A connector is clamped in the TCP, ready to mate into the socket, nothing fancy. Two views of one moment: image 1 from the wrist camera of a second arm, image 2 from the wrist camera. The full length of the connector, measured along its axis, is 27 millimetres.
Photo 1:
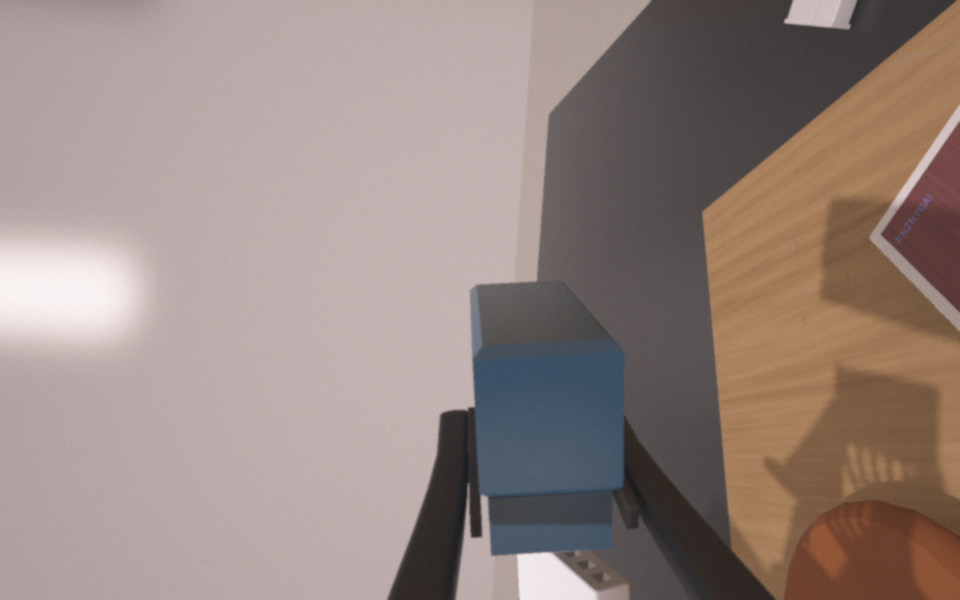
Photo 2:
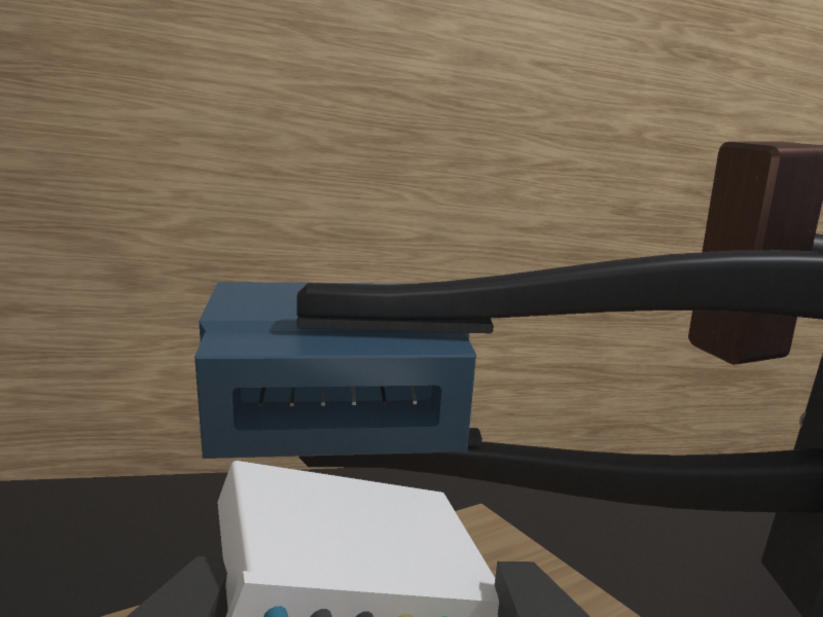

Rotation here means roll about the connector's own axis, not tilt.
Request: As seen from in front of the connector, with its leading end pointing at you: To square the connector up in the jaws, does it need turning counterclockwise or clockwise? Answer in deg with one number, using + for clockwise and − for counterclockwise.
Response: 19

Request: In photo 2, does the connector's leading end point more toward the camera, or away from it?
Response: away
